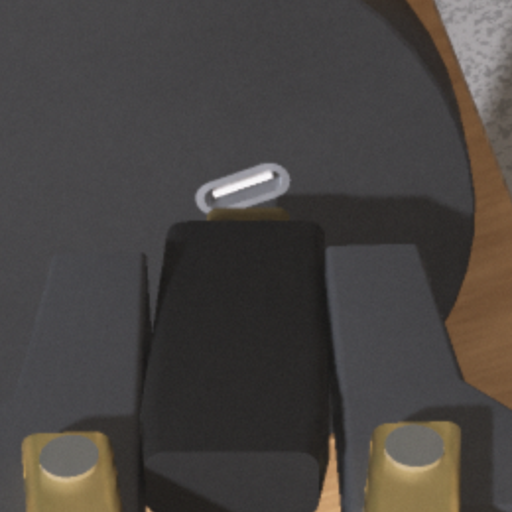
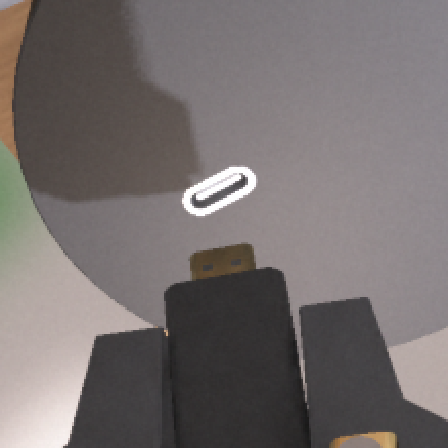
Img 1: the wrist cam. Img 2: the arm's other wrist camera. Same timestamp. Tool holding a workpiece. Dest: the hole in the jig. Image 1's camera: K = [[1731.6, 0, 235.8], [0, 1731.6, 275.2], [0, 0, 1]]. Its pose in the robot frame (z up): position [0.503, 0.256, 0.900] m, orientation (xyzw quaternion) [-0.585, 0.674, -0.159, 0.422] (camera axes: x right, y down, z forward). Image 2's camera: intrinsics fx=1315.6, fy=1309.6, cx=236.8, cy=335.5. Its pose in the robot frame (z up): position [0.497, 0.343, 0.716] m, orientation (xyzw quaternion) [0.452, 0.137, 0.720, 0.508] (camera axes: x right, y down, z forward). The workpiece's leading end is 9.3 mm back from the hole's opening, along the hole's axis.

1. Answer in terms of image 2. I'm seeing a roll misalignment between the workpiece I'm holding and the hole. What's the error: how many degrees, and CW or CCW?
21.2° CW
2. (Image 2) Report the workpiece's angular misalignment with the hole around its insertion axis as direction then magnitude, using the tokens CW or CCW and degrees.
CW 21.2
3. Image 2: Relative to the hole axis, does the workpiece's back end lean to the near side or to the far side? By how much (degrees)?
Far side, 9.5°
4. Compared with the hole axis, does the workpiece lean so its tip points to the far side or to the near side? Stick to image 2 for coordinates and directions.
Near side
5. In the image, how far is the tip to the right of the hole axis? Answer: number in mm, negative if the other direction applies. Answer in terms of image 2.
0.2
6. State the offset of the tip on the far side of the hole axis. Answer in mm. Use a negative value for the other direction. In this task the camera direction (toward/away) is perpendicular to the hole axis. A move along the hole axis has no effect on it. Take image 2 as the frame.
3.5
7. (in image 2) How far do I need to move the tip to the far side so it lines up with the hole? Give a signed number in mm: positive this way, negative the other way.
-3.5
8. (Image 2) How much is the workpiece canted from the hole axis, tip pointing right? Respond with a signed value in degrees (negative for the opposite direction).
-4.3
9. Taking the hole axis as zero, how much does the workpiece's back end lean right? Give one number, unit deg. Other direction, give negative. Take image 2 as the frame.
4.3
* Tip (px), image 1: [248, 217]
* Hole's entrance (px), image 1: [242, 189]
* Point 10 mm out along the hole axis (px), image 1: [244, 248]
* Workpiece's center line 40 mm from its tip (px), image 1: [234, 449]
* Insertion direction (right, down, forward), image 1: [-0.02, -0.64, 0.77]
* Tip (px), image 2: [221, 253]
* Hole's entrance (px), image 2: [219, 190]
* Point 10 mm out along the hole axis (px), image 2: [219, 234]
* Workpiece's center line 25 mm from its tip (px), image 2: [239, 405]
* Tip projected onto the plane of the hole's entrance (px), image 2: [220, 212]
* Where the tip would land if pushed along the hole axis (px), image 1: [246, 162]
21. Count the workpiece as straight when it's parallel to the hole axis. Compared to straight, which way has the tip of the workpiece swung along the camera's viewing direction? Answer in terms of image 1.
Away from the camera
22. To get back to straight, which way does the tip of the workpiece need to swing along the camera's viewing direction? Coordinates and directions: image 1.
Toward the camera
